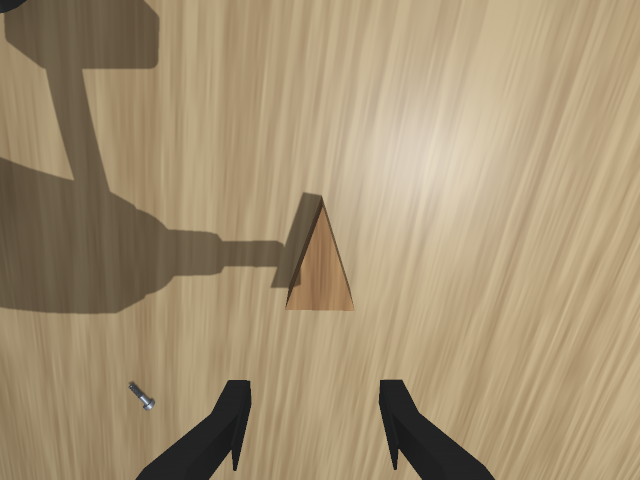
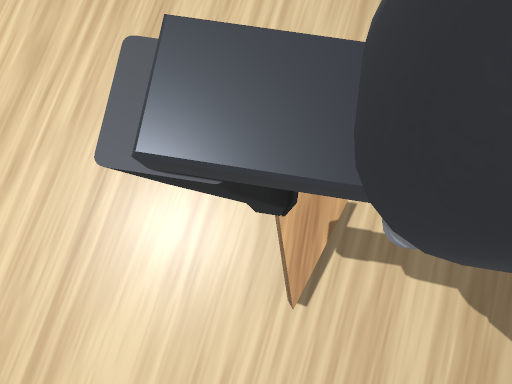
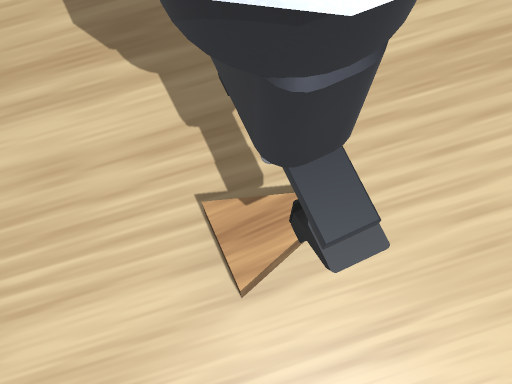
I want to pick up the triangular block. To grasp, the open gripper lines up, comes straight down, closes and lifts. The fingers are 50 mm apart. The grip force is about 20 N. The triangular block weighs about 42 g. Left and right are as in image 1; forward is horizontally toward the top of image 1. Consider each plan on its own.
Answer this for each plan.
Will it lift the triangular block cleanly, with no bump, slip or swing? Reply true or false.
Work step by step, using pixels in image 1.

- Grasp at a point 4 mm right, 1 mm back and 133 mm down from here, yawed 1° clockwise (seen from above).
Open fingertips: (287, 263) and (353, 265)
Their height above the table: 15 mm
Way in: clear.
The fingers overlap it by 22 mm from their tips.
Width at the pads: 35 mm
Once gripped, the pads press on it about 20° from head-on.
Weight: about 42 g
Center of mass: (320, 267), 1 mm horizontally from the middle of where it's gripped
The pads can hold that.
Answer: true

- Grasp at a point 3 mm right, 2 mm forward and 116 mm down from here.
Open fingertips: (283, 269) and (355, 269)
Their height above the table: 33 mm
Way in: clear.
The fingers overlap it by 4 mm from their tips.
Width at the pads: 32 mm
Once gripped, the pads press on it about 20° from head-on.
Weight: about 42 g
Center of mass: (320, 267), 5 mm horizontally from the middle of where it's gripped
The pads can hold that.
Answer: true
